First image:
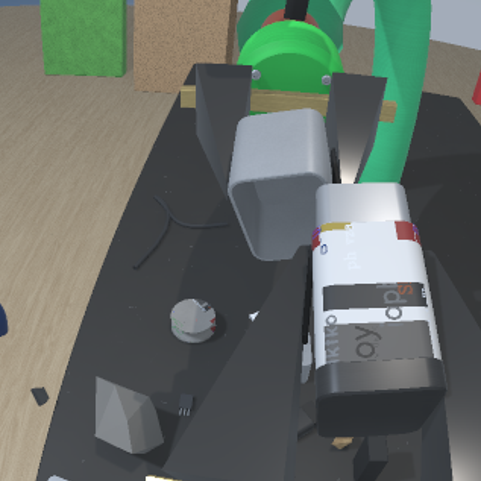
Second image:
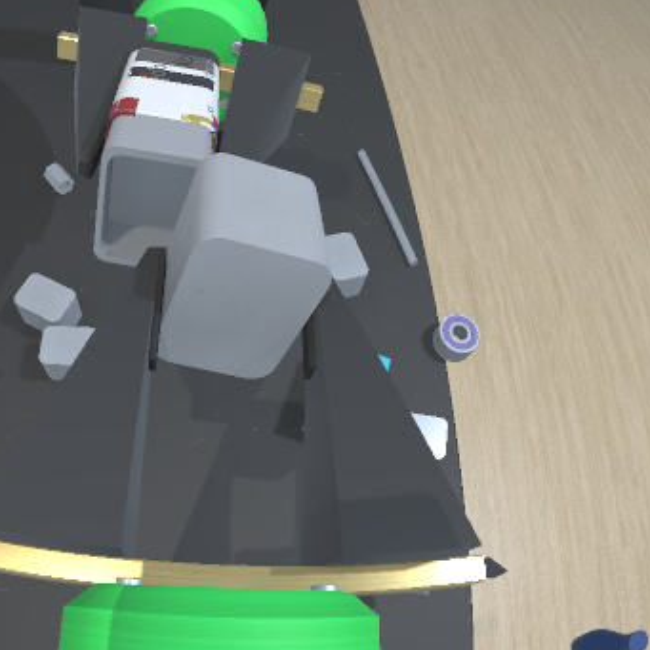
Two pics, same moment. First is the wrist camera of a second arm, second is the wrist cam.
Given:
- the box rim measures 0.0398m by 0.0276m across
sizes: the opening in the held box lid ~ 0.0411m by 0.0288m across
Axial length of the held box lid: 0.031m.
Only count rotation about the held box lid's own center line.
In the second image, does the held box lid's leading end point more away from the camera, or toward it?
away

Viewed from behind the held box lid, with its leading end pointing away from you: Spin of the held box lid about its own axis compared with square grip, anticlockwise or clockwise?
clockwise
